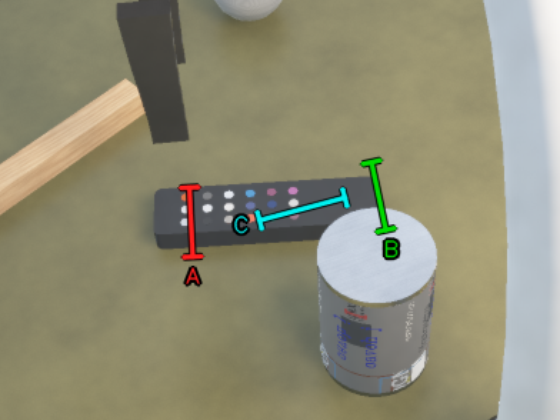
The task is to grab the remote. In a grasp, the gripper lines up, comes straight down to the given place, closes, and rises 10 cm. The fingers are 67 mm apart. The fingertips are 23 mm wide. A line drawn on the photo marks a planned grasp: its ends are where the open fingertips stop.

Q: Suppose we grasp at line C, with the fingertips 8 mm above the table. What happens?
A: A finger hits the remote on the way in.
